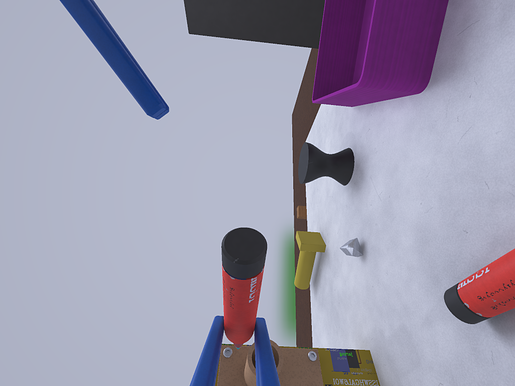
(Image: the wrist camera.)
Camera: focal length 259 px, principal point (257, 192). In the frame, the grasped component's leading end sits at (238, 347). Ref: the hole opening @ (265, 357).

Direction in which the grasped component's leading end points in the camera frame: [-0.07, 0.74, 0.66]
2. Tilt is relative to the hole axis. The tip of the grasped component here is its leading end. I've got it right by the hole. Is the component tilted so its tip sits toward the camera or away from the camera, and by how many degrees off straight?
Tip away from the camera, 1.8°
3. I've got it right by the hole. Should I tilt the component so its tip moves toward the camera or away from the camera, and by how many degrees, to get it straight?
Tip toward the camera, 1.8°
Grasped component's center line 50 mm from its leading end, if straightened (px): (243, 310)
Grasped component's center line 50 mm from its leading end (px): (240, 313)
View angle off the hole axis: 18.7°
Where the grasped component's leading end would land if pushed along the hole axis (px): (237, 352)
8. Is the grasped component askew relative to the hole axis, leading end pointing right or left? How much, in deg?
Right, 1.2°
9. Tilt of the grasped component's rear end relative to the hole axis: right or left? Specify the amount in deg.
Left, 1.2°
